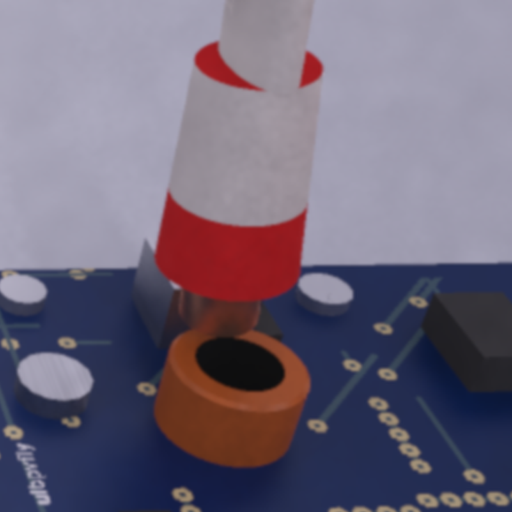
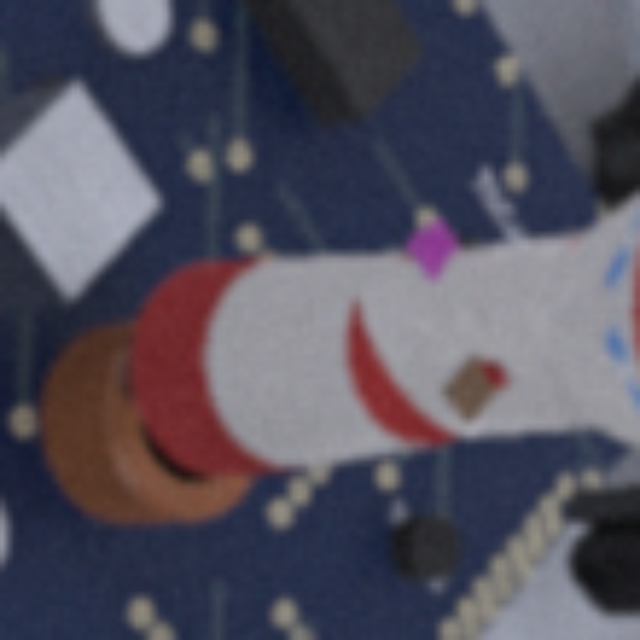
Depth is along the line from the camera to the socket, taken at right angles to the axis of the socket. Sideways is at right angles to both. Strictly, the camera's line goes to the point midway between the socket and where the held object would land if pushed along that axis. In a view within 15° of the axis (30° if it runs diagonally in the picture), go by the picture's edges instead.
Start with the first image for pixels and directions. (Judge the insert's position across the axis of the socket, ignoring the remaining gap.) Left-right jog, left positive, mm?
-3.1 mm
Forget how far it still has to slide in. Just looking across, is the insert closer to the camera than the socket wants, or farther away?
farther away
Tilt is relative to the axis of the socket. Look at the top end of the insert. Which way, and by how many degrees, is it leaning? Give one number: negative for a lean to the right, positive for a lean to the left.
+5.6°
